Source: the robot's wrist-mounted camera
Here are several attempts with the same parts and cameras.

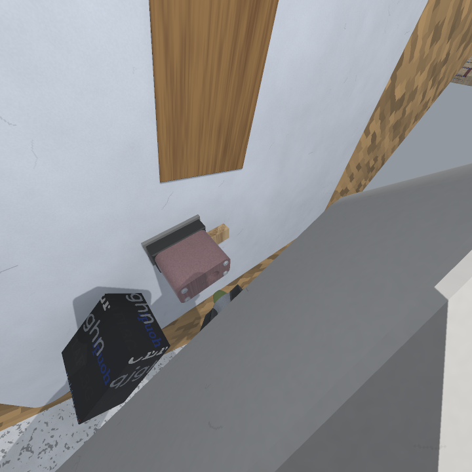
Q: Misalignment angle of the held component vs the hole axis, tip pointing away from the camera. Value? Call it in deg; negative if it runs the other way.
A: 0
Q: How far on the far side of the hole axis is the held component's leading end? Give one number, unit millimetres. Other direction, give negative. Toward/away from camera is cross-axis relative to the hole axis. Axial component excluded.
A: -2.2
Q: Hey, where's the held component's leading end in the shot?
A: (216, 293)

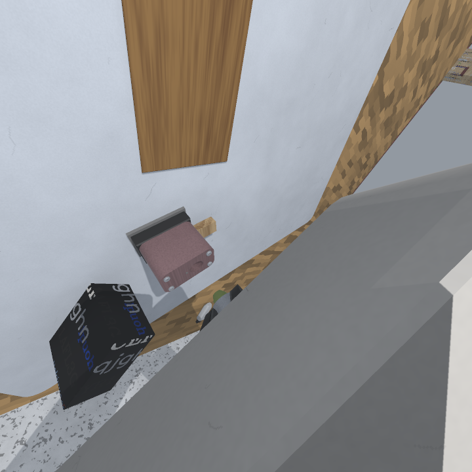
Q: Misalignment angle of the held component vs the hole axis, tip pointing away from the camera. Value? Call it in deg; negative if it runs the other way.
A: 0
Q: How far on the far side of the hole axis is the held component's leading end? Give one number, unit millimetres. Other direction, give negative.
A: 0.0
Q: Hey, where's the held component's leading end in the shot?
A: (216, 293)

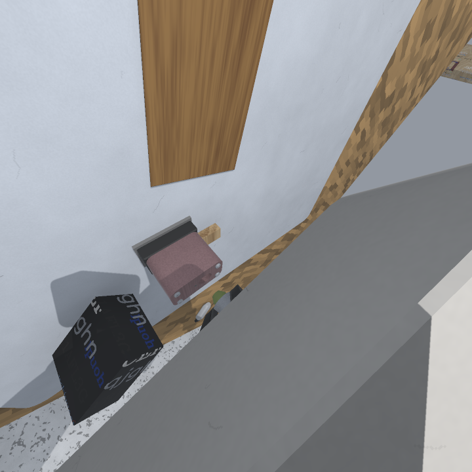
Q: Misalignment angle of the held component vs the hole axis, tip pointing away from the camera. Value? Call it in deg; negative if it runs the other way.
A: +3
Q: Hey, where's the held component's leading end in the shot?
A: (215, 293)

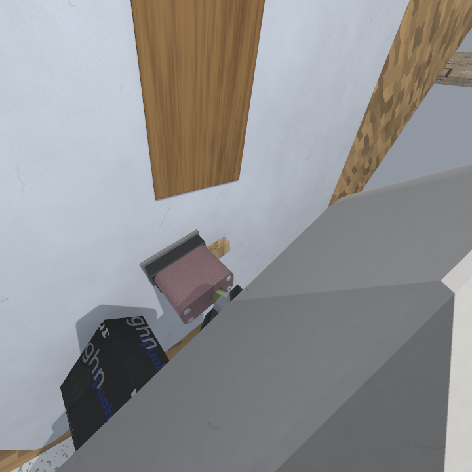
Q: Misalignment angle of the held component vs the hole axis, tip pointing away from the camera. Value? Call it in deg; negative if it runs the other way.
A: 0
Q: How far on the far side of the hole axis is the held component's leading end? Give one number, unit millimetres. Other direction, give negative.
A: -0.4
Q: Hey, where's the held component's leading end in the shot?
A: (216, 293)

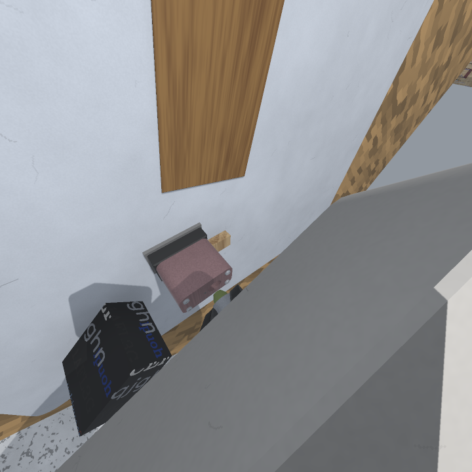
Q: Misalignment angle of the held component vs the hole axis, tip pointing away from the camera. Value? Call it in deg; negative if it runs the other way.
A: -2
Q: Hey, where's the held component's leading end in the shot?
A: (217, 292)

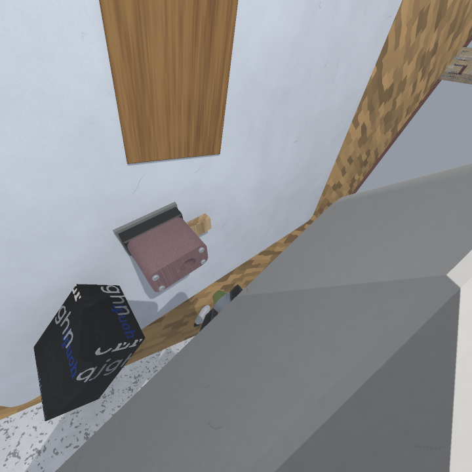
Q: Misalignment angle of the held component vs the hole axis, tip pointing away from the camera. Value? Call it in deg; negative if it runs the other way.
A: -3
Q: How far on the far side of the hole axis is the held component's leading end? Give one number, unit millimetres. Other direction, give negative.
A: +11.6
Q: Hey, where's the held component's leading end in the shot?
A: (216, 293)

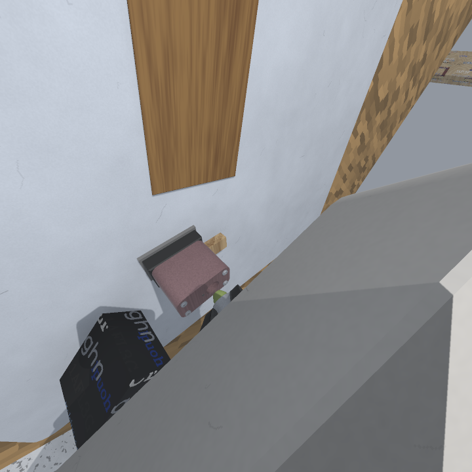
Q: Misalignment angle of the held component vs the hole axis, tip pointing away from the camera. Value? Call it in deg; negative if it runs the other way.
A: -3
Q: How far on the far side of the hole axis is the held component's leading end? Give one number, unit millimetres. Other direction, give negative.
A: -1.4
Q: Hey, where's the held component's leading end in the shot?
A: (216, 293)

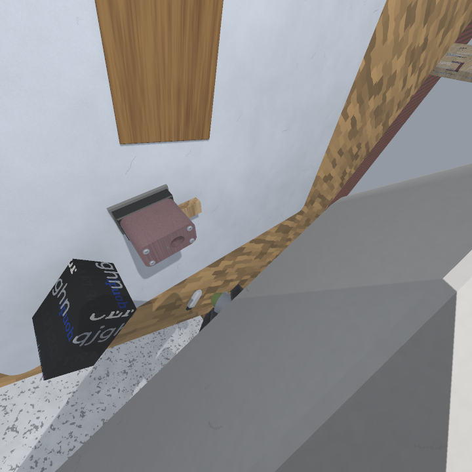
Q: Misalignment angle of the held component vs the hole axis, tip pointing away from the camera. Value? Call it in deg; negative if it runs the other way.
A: +4
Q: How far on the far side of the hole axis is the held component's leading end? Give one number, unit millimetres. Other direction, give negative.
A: +10.7
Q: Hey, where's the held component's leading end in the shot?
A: (213, 296)
